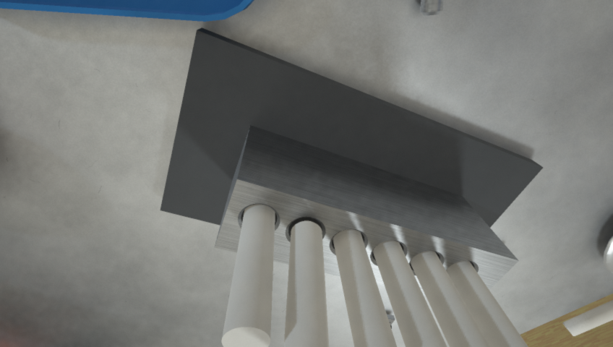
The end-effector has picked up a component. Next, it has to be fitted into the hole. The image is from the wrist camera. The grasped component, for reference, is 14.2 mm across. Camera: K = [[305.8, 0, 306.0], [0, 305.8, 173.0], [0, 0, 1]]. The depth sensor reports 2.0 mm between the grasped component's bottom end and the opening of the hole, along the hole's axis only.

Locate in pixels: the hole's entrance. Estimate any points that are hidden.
(305, 232)
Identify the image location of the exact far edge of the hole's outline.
(306, 245)
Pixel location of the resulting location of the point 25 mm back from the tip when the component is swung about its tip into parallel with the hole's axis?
(310, 275)
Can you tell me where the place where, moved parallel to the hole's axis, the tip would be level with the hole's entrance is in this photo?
(306, 228)
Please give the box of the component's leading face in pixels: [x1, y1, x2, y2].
[292, 220, 320, 241]
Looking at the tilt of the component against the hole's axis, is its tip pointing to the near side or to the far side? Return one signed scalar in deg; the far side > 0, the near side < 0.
-1
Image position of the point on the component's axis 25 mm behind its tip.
(306, 276)
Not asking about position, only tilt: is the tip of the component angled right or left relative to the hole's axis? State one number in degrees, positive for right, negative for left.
4
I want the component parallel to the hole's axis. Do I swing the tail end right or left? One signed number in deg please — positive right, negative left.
4
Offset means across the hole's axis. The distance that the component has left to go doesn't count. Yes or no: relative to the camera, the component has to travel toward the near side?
No
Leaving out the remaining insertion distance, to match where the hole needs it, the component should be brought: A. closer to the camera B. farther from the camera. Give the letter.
B
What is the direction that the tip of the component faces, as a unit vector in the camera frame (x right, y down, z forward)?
[0.00, -0.53, 0.85]
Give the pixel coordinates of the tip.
(306, 231)
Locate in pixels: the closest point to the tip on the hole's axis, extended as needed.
(305, 235)
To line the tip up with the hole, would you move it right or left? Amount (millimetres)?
0.5 mm left
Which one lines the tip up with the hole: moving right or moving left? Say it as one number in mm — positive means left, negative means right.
0.5
